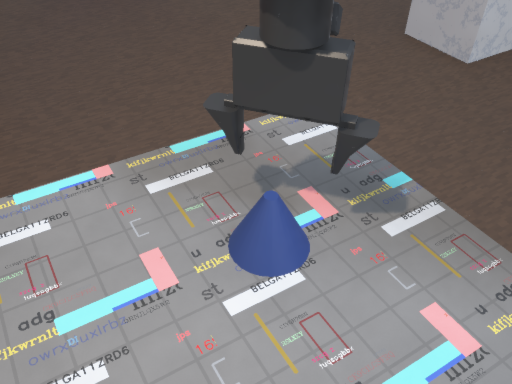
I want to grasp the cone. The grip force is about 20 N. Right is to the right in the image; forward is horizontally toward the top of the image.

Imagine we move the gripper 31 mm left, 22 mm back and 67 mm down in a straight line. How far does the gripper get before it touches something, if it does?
About 55 mm
